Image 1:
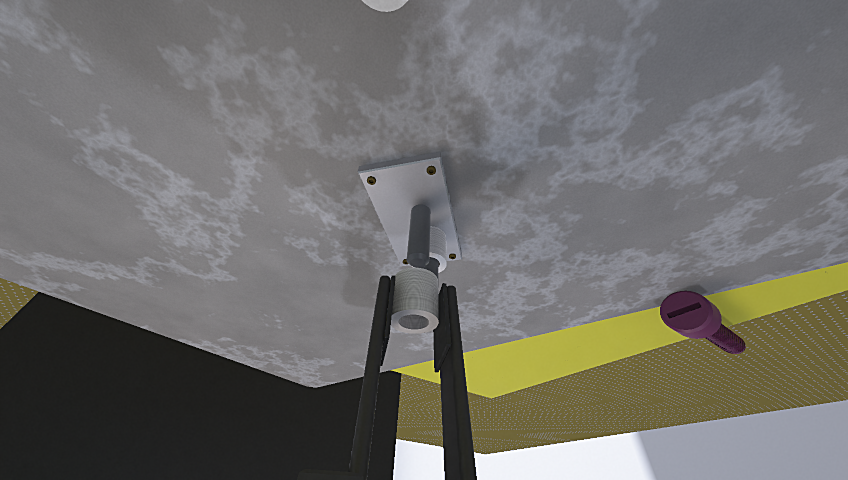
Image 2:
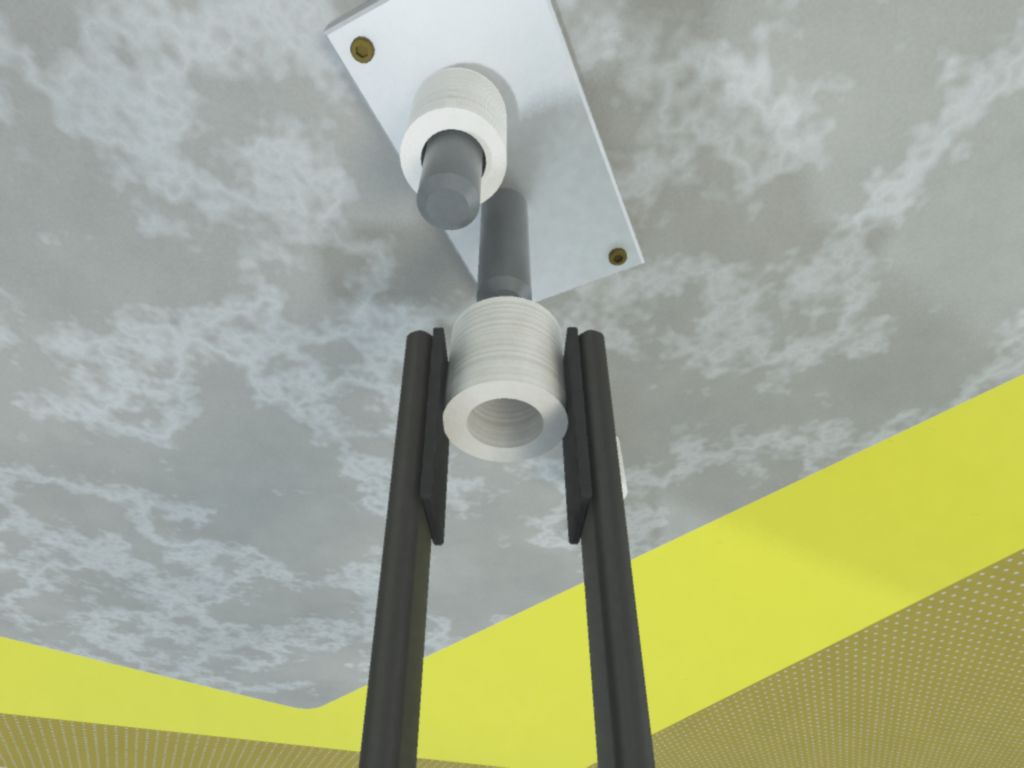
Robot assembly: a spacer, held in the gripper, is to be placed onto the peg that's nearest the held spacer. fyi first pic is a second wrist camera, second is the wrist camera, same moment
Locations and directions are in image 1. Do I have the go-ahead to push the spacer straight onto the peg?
Yes. It's lined up and straight, so guide it straight on.
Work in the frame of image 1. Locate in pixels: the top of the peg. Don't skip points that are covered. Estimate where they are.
(417, 263)
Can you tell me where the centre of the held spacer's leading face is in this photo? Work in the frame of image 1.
(415, 280)
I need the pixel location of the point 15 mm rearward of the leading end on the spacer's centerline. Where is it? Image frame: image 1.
(414, 311)
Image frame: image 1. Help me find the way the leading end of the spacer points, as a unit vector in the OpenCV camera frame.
[0.02, -0.73, 0.68]
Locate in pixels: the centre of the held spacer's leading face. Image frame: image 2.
(506, 338)
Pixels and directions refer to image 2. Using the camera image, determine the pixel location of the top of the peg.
(504, 304)
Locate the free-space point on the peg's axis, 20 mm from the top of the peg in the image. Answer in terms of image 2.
(504, 379)
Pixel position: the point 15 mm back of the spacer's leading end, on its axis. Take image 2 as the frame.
(505, 401)
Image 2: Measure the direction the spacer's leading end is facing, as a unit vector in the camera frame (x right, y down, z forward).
[0.01, -0.72, 0.69]
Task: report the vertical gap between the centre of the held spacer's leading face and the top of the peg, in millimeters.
9.9 mm
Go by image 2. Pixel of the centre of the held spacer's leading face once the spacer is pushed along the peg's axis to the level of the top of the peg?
(506, 304)
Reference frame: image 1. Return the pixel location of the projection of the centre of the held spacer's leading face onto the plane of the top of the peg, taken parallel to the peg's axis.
(416, 263)
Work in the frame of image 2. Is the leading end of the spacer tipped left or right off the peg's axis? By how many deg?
right, 1°
